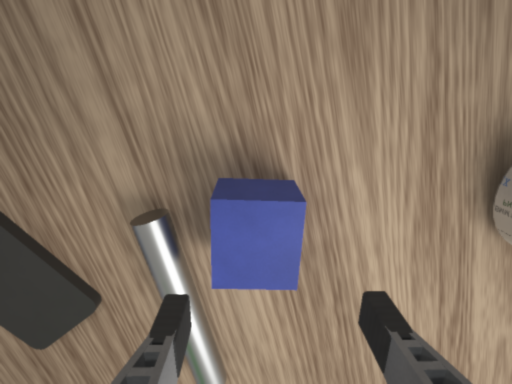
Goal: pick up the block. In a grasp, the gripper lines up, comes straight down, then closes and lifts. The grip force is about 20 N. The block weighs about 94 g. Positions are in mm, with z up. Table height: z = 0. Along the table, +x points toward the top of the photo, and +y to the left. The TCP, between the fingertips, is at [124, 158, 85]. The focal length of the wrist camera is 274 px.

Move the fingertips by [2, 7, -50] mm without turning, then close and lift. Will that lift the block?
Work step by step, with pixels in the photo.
Open fingertips: [196, 240] and [313, 239]
Their height above the table: 35 mm
Way in: clear.
The fingers overlap it by 5 mm from their tips.
Width at the pads: 49 mm
Once gripped, the pads press on it head-on.
Weight: about 94 g
Center of mass: [255, 231], 2 mm horizontally from the middle of where it's gripped
The pads can hold that.
Answer: Yes

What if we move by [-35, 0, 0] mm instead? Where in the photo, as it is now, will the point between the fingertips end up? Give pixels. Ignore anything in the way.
[274, 375]

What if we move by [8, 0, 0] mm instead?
[276, 291]
